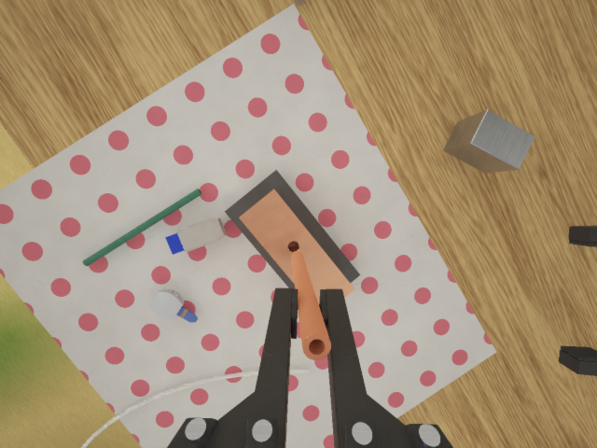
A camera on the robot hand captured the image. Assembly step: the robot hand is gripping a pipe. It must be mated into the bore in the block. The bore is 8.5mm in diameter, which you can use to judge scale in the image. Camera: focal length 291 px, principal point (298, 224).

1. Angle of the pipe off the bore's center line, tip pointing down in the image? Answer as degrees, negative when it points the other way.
0
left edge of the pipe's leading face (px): (291, 256)
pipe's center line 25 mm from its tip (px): (299, 265)
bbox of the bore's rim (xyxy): [288, 241, 299, 252]

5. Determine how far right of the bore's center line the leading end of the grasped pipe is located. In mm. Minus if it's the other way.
1

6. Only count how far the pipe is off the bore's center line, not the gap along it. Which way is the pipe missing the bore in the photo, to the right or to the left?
It's missing it to the right.

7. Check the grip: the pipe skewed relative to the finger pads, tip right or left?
left
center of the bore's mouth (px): (293, 246)
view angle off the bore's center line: 11°
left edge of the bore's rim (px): (288, 246)
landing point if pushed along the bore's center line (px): (295, 251)

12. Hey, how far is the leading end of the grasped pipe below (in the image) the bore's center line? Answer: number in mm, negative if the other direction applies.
3

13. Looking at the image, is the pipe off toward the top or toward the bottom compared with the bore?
It's off toward the bottom of the image.

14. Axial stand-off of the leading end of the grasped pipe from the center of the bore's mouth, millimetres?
Hard to tell from nearly end-on: probably 8 to 31 mm. A side view would settle it.
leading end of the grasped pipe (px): (297, 256)

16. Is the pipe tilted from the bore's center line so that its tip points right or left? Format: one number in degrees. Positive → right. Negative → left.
2

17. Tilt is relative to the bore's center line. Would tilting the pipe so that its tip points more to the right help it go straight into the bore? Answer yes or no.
no
